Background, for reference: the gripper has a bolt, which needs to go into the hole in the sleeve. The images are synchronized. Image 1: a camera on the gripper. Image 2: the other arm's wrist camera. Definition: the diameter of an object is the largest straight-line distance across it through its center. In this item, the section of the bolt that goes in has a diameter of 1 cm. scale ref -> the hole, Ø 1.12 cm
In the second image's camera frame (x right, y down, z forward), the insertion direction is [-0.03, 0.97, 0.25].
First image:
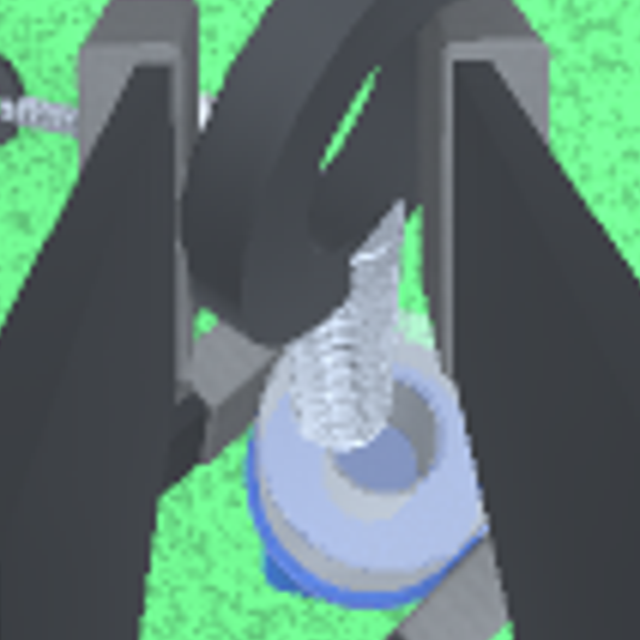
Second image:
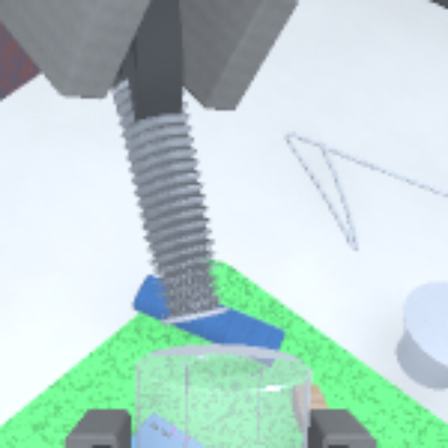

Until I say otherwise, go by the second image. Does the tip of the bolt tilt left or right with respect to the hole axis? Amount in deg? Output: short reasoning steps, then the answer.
Tip at x=195, y=318
30 mm back along its center line: x=151, y=105
If it were straight, that would be at x=200, y=93
The difference has a component of 50.9 px left
At about 7.43 px/mm, that's 50.9 / 7.43 = 6.9 mm
Its tail end leans asin(6.9 / 30) = 13° that way, so its tip points right
=> right, 13 degrees
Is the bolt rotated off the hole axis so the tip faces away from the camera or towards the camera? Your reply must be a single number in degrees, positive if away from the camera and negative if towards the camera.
-10
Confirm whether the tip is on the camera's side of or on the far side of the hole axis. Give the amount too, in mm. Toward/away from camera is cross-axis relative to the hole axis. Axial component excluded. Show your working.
Tip at x=195, y=318, hole at x=223, y=364
Gap along the axis ≈ 7.3 mm
Pushed straight in, it lands at x=194, y=368
Its miss has a component of 5.2 px towards the camera
Scale that way ≈ 1.81 px/mm
Offset = 5.2 / 1.81 = 2.9 mm
=> camera's side, 2.9 mm
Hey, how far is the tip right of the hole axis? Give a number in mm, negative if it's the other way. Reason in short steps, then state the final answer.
Tip at x=195, y=318, hole at x=223, y=364
Gap along the axis ≈ 7.3 mm
Pushed straight in, it lands at x=194, y=368
Its miss has a component of 28.8 px left
Scale that way ≈ 6.85 px/mm
Offset = 28.8 / 6.85 = 4.2 mm
=> -4.2
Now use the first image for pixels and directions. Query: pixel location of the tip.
x=339, y=405
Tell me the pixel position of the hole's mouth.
x=384, y=432
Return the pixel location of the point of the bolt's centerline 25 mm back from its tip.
x=344, y=263
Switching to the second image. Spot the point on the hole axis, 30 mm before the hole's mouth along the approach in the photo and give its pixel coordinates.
x=230, y=153
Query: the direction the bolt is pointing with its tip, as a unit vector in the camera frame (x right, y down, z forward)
[0.20, 0.98, 0.08]
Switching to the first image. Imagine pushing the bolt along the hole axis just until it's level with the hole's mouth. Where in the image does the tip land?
x=336, y=419
